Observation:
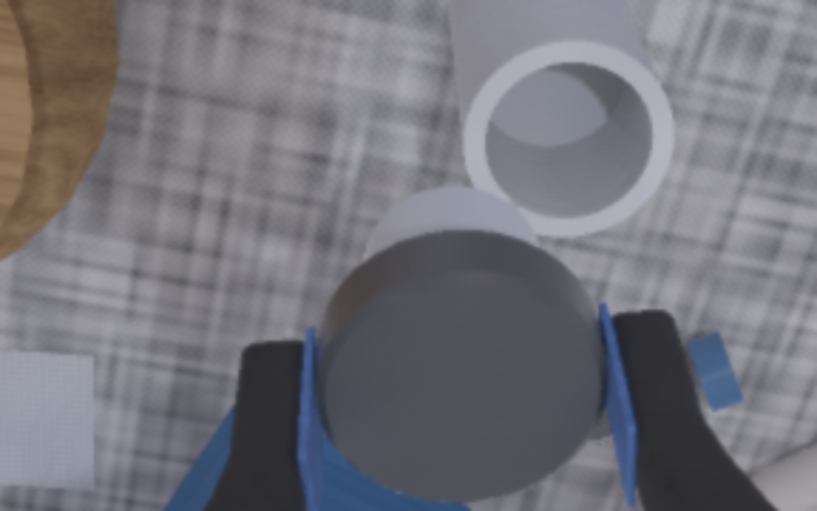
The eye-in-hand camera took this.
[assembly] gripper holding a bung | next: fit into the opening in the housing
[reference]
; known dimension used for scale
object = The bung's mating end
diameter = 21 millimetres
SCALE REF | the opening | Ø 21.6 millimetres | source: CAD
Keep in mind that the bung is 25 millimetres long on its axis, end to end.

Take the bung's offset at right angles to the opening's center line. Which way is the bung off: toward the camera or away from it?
Away from the camera, 1 mm.
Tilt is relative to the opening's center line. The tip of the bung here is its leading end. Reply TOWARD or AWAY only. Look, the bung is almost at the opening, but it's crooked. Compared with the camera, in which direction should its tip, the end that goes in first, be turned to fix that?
AWAY
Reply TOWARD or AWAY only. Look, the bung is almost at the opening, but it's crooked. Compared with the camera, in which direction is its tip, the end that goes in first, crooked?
TOWARD
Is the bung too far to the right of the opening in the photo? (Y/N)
N
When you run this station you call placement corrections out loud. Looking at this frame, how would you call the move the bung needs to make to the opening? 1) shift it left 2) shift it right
2
